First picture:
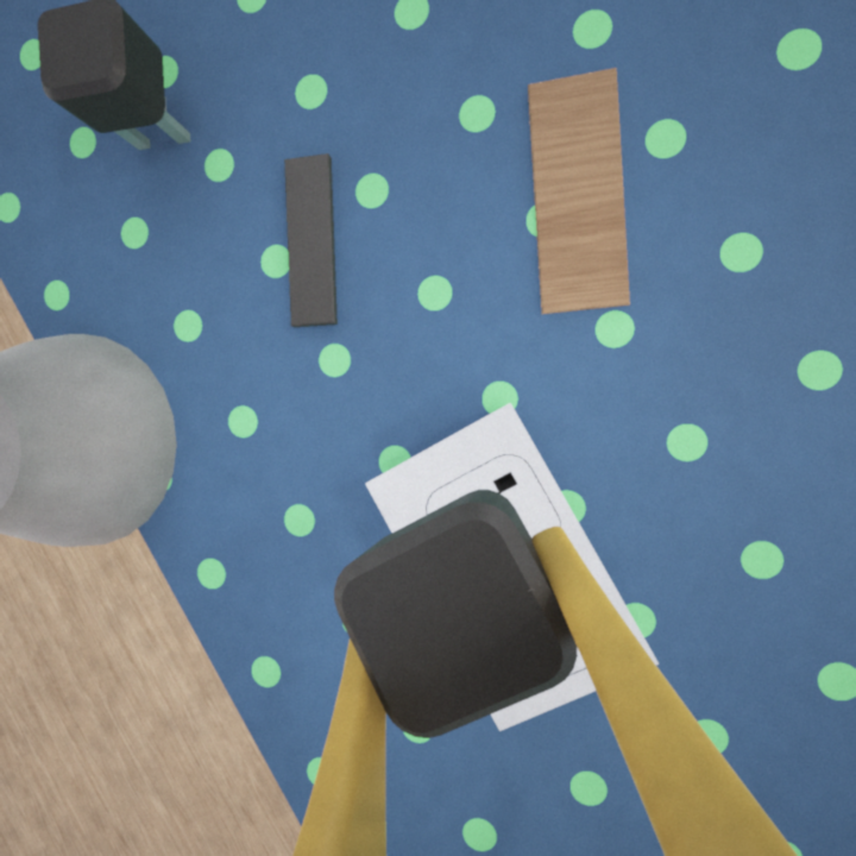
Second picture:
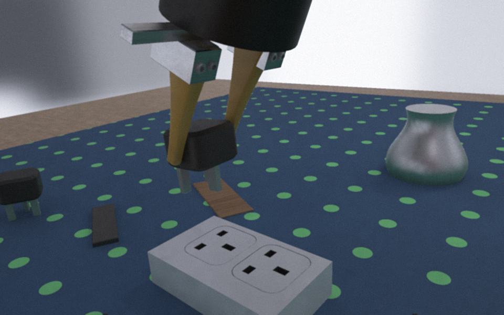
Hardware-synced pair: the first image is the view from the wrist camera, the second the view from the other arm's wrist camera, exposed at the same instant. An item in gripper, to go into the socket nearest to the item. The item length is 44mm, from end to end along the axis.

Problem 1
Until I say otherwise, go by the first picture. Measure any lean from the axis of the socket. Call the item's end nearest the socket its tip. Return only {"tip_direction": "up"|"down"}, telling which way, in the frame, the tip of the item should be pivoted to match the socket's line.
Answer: {"tip_direction": "up"}
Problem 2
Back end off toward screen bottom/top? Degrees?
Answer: Toward screen top, 3°
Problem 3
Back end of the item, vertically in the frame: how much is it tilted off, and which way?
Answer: 3°, up
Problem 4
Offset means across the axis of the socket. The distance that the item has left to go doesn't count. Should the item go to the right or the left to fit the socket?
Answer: It should go to the right.
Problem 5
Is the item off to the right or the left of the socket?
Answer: It's off to the left.
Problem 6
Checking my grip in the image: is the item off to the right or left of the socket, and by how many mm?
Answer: Left, 5 mm
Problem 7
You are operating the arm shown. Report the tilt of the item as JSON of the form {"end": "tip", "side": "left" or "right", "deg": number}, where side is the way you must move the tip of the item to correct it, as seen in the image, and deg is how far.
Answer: {"end": "tip", "side": "left", "deg": 2}
